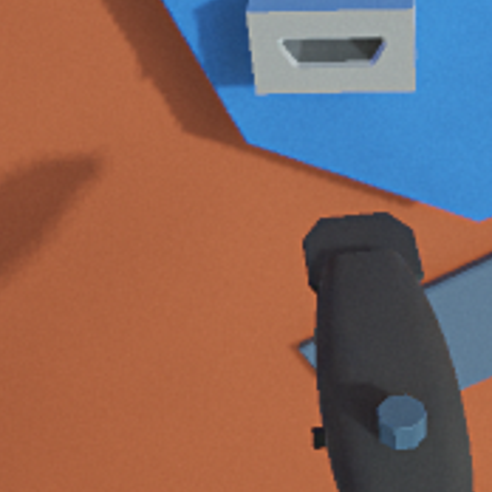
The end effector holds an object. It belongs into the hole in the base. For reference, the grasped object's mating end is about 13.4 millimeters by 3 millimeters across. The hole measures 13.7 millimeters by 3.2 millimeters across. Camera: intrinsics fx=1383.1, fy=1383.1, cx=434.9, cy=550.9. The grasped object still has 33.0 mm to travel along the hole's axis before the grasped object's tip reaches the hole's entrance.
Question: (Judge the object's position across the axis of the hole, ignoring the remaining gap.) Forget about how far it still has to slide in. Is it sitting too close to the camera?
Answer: No
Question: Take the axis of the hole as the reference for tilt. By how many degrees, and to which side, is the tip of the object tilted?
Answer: 9.8° to the left
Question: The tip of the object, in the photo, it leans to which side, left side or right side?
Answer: left
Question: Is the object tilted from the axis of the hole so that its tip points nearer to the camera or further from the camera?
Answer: Nearer
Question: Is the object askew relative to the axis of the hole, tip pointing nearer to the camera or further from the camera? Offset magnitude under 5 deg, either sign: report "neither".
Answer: neither
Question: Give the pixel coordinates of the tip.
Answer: [353, 220]
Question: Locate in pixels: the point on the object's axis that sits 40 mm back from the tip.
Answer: [401, 458]
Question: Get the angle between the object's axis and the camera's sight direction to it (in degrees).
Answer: 37.7 deg
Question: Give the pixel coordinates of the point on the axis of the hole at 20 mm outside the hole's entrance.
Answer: [324, 128]
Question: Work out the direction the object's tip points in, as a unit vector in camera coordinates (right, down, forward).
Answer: [-0.16, -0.77, 0.62]
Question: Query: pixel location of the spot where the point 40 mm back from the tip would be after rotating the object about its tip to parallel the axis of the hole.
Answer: [337, 439]
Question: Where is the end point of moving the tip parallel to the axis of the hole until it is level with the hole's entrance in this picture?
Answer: [363, 87]
